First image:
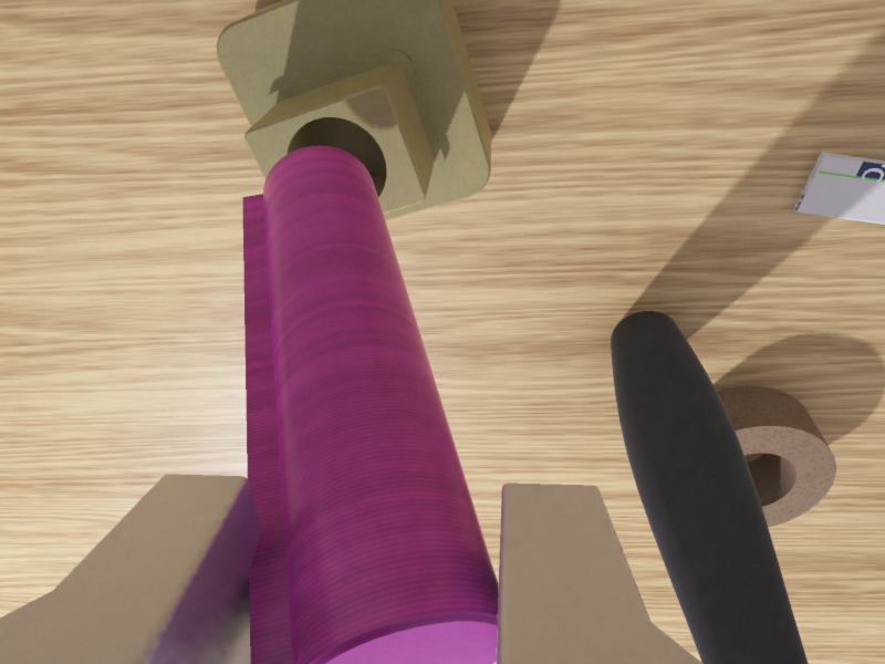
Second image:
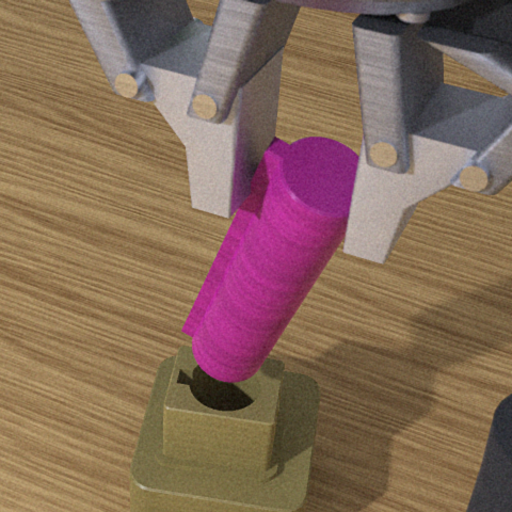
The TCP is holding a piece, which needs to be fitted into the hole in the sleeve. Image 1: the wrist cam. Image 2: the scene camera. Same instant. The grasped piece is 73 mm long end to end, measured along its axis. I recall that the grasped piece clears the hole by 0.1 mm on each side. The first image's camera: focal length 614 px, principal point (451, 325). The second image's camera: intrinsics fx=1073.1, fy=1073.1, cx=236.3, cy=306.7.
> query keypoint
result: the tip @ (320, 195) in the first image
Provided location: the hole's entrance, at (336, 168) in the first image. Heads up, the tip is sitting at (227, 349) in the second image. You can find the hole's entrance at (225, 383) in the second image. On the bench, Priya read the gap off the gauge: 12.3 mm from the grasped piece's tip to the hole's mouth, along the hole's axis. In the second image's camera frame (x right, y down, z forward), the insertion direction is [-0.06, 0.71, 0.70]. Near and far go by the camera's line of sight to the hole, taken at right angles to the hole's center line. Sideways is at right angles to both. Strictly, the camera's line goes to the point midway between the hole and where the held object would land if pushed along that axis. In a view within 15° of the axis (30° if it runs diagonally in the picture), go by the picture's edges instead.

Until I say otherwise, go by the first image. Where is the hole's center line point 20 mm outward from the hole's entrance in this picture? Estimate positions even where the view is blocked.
(308, 214)
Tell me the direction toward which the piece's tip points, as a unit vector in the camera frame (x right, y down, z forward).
[-0.25, -0.67, 0.70]
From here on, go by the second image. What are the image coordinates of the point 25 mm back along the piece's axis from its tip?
(255, 299)
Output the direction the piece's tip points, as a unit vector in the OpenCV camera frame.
[-0.25, 0.47, 0.85]
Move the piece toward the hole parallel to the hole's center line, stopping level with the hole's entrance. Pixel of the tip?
(225, 383)
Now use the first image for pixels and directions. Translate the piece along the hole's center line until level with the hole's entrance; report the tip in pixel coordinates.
(336, 168)
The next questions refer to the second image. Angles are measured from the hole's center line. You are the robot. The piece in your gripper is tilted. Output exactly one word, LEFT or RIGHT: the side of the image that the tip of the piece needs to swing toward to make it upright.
RIGHT
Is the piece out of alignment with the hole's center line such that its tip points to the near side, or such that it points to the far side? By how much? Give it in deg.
16 degrees to the far side
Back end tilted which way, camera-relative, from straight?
Toward the camera.
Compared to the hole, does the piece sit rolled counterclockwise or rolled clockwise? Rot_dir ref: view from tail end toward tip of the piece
Clockwise
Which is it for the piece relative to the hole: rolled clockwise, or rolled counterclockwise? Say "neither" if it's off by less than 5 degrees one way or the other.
Clockwise
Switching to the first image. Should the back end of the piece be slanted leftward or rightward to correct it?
It should be slanted leftward.
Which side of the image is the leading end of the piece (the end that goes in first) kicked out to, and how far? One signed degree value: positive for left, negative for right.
20°
